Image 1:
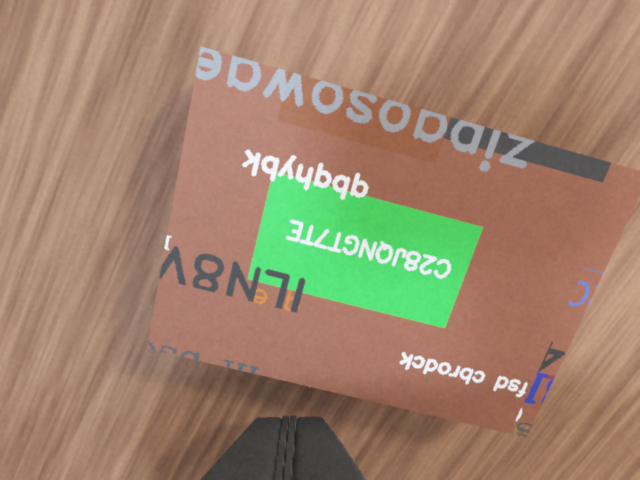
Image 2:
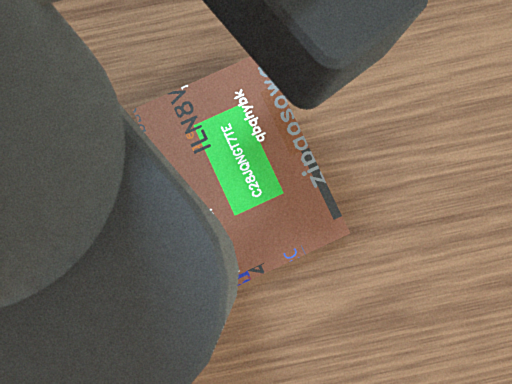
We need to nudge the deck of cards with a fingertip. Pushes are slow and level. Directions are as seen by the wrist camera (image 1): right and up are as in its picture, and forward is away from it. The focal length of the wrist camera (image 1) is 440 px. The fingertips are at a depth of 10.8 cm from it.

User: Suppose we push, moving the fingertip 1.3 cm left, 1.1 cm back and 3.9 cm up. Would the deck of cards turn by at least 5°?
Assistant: Yes.
